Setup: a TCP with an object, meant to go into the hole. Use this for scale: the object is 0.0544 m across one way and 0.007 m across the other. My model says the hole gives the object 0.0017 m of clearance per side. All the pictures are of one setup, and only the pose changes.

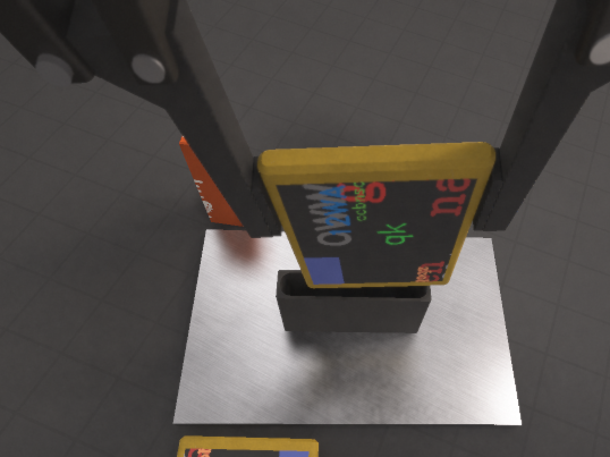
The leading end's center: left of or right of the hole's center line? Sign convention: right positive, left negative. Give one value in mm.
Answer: 8.6
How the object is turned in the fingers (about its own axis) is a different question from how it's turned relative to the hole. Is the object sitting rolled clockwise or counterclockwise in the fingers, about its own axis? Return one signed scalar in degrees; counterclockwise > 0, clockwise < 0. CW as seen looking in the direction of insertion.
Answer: 0.0
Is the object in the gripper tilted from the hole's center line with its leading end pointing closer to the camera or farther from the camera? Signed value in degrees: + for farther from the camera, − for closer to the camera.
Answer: 8.3
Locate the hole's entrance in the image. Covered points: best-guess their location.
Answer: (354, 285)
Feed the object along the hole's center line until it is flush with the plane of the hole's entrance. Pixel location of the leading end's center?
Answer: (376, 286)

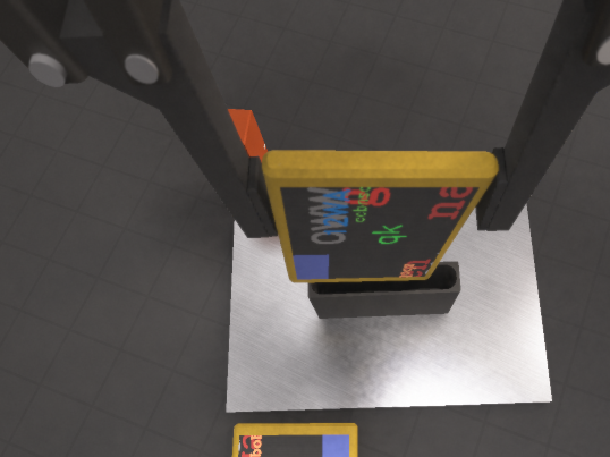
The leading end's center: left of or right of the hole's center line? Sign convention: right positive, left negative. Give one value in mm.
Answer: -8.8
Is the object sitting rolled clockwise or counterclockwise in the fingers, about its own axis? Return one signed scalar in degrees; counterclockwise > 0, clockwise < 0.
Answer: 2.7
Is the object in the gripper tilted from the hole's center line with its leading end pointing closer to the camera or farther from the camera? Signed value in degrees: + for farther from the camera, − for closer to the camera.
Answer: 0.4
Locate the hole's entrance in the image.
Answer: (383, 279)
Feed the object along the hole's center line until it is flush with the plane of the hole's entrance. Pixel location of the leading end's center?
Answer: (361, 279)

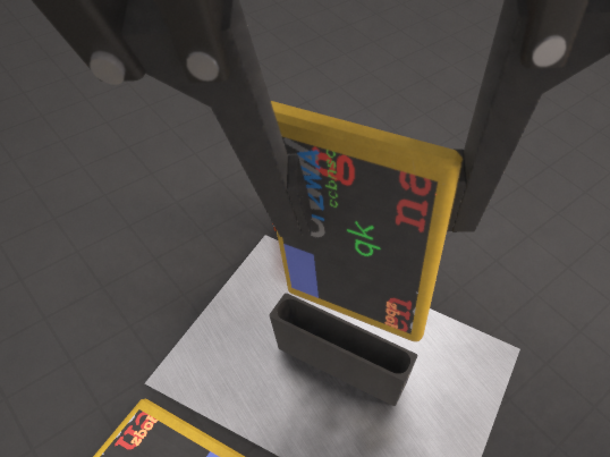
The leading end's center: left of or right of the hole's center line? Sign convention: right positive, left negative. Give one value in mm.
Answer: 3.8
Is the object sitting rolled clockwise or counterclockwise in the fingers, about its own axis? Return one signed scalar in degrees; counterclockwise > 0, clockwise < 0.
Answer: -25.9
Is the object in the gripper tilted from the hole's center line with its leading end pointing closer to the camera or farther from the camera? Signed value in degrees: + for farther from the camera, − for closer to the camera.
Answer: -8.2
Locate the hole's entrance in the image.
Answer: (342, 335)
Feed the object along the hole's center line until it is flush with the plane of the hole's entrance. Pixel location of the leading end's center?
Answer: (352, 330)

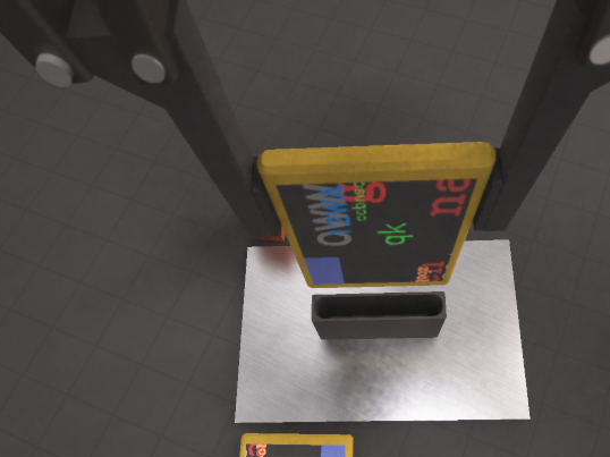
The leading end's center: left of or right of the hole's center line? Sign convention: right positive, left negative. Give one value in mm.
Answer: 0.0
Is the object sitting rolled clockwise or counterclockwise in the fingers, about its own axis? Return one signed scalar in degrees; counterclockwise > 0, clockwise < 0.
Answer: 0.0
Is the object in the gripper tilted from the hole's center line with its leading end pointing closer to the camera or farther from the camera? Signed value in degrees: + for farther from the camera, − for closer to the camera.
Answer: 0.0
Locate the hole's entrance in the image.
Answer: (378, 306)
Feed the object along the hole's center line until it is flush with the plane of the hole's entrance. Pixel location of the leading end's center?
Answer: (378, 306)

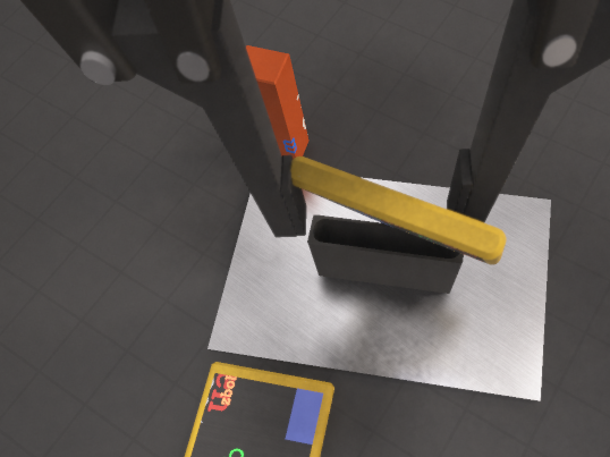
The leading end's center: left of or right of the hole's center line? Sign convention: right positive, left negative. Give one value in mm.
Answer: 17.3
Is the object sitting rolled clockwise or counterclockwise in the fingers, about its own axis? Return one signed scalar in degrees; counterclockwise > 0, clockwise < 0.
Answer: -23.1
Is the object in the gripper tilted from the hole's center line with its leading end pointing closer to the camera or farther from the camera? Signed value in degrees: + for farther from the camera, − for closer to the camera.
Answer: 26.5
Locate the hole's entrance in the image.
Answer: (386, 238)
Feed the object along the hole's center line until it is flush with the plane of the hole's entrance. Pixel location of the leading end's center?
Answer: (431, 235)
